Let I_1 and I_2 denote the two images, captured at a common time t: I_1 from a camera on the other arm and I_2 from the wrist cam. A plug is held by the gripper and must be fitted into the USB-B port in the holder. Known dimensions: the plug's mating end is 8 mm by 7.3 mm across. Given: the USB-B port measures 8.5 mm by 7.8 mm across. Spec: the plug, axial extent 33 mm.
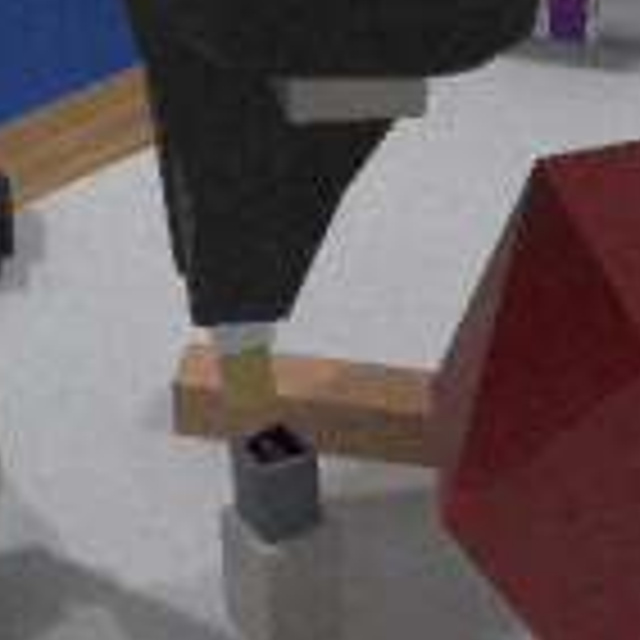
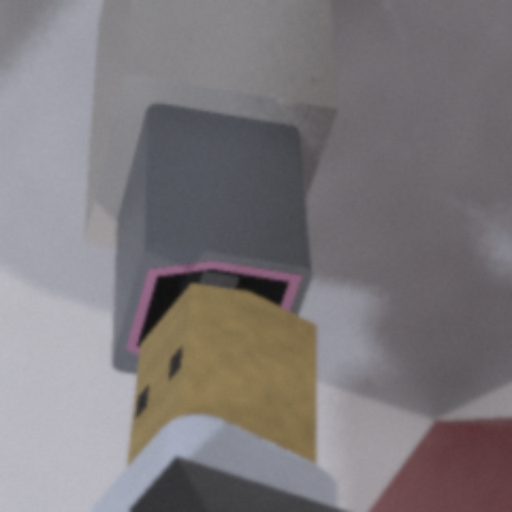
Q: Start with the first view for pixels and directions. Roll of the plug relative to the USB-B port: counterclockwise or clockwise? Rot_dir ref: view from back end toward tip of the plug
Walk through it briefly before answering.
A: Across its tip, its midline runs from (225, 398) to (272, 387)
Matched to the USB-B port, that would run from (228, 402) to (269, 383)
So it's rolled about 18° clockwise
Final answer: Clockwise

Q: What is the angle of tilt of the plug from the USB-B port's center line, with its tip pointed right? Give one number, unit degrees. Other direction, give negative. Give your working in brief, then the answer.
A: Tip at (249, 393)
10 mm back along its center line: (241, 341)
If it were straight, that would be at (244, 339)
The difference has a component of 3.3 px left
At about 6.71 px/mm, that's 3.3 / 6.71 = 0.5 mm
Its back end leans asin(0.5 / 10) = 3° that way, so its tip points right
Final answer: 3

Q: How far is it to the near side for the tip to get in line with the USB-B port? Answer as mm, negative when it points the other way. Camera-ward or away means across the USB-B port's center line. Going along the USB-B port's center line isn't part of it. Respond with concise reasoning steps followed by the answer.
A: The first view: tip at (249, 393), USB-B port at (273, 446)
The second view: tip at (221, 338), USB-B port at (209, 321)
Let g be the gap along the axis, d the offset away from the first view's camera, and s the offset to the right in the first view
s ≈ -3.0 mm
In the first view it looks 8.5 mm out along the axis: 0.79 g + 0.61 d = 8.5
In the second view it looks 1.0 mm out along the axis: 0.67 g - 0.56 d + 0.48 s = 1.0
Solving: g = 7.3 mm, d = 4.4 mm
Final answer: 4.4

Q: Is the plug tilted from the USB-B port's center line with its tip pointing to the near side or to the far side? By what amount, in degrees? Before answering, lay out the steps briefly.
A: Tip at (249, 393)
10 mm back along its center line: (241, 341)
If it were straight, that would be at (244, 339)
The difference has a component of 1.4 px to the near side
At about 3.68 px/mm, that's 1.4 / 3.68 = 0.4 mm
Its back end leans asin(0.4 / 10) = 2° that way, so its tip points to the far side
Final answer: 2 deg to the far side
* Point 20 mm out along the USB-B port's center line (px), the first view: (264, 339)
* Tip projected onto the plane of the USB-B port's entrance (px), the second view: (219, 254)
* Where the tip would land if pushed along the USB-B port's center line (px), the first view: (252, 430)
